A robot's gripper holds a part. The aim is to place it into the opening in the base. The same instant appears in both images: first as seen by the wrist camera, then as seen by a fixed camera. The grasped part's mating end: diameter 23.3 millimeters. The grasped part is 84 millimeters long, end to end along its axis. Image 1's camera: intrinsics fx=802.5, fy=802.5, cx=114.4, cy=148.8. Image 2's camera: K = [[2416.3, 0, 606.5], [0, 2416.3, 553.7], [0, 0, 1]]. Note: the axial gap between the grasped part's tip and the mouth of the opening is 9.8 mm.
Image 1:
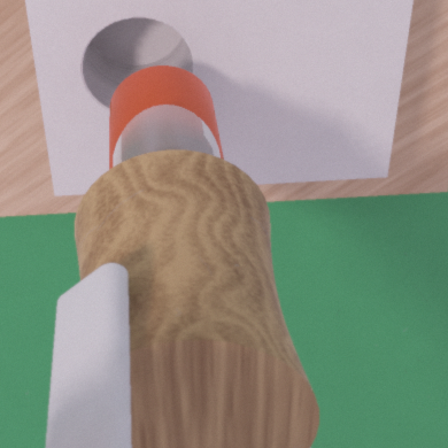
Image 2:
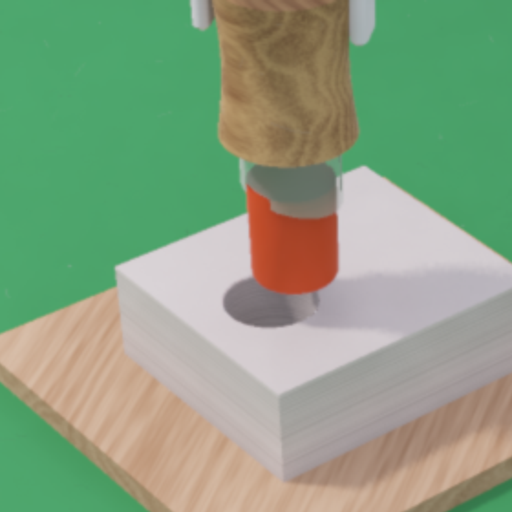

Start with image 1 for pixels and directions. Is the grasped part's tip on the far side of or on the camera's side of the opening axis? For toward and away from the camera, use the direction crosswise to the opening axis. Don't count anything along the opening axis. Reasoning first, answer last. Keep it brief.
Image 1: tip at [161, 108], opening at [137, 69]
Image 2: tip at [295, 271], opening at [271, 299]
Let g be the gap along the axis, d the offset away from image 1's camera, and s the offset to the right in image 1
s ≈ 4.8 mm
In image 1 it looks 9.1 mm out along the axis: 0.49 g + 0.87 d - 0.02 s = 9.1
In image 2 it looks 7.2 mm out along the axis: 0.83 g - 0.47 d + 0.31 s = 7.2
Solving: g = 9.8 mm, d = 5.1 mm
Answer: far side
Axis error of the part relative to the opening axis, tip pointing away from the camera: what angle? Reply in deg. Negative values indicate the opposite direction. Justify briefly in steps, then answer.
Tip at [161, 108]
50 mm back along its center line: [174, 259]
If it were straight, that would be at [173, 260]
The difference has a component of 1.1 px towards the camera
At about 4.26 px/mm, that's 1.1 / 4.26 = 0.3 mm
Its tail end leans asin(0.3 / 50) = 0° that way
Answer: 0
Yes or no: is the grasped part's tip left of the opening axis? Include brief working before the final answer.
Tip at [161, 108], opening at [137, 69]
Gap along the axis ≈ 9.8 mm
Pushed straight in, it lands at [159, 86]
Its miss has a component of 20.5 px right
Scale that way ≈ 4.29 px/mm
Offset = 20.5 / 4.29 = 4.8 mm
Answer: no
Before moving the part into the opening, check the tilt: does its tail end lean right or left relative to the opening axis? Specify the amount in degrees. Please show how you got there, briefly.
Tip at [161, 108]
50 mm back along its center line: [174, 259]
If it were straight, that would be at [173, 260]
The difference has a component of 1.7 px right
At about 5.76 px/mm, that's 1.7 / 5.76 = 0.3 mm
Its tail end leans asin(0.3 / 50) = 0° that way
Answer: 0°
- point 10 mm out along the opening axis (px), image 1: [138, 91]
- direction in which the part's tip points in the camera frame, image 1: [0.00, -0.57, 0.82]
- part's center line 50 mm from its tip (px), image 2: [287, 103]
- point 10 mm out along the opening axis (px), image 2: [269, 268]
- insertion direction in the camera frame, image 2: [-0.04, 0.76, 0.64]
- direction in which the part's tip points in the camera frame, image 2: [-0.04, 0.77, 0.64]
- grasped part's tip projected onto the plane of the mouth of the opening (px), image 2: [297, 301]
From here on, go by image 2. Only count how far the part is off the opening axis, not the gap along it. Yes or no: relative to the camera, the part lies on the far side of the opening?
No
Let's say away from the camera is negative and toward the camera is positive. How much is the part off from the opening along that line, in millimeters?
+1.5 mm
